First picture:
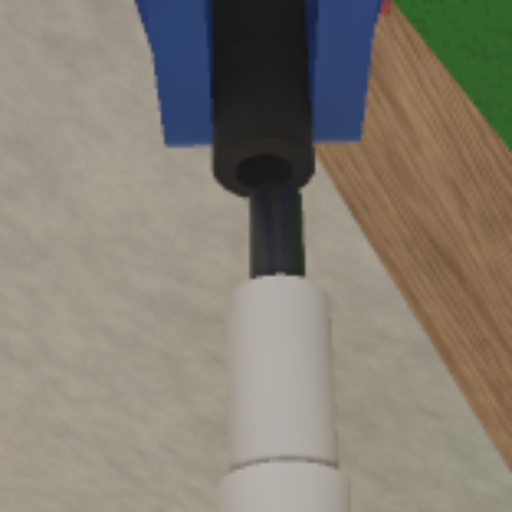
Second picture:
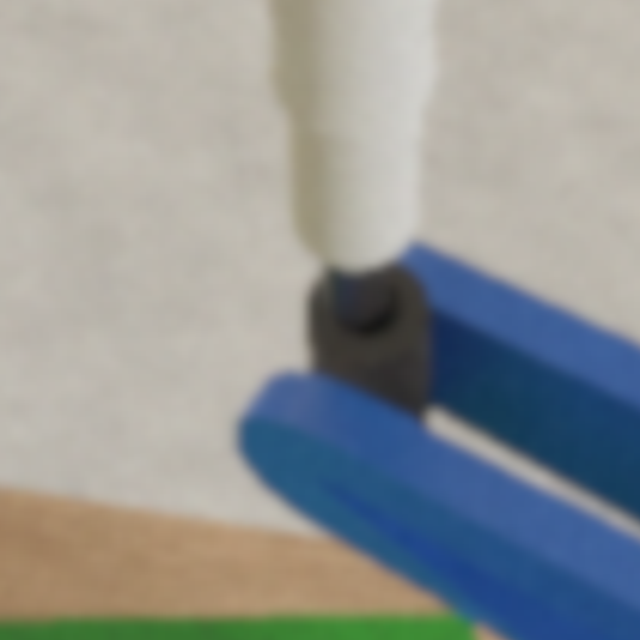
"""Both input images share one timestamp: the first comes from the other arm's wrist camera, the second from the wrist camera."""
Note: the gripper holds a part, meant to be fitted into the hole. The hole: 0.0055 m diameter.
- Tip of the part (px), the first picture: (275, 196)
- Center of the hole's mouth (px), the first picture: (263, 172)
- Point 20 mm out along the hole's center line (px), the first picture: (269, 362)
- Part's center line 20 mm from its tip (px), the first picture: (281, 390)
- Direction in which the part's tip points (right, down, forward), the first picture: [-0.02, -0.82, 0.56]
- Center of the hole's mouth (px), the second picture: (367, 305)
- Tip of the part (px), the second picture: (354, 295)
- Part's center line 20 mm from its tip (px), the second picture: (352, 146)
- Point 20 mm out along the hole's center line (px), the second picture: (364, 159)
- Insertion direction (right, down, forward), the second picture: [0.03, 0.59, 0.80]
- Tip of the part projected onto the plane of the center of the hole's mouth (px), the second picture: (355, 312)
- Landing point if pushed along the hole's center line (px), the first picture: (274, 175)
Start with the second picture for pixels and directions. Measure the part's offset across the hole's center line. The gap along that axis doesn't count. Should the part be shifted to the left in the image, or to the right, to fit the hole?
It should be shifted to the right.
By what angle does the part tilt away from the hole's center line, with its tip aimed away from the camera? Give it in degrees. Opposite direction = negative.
0.0
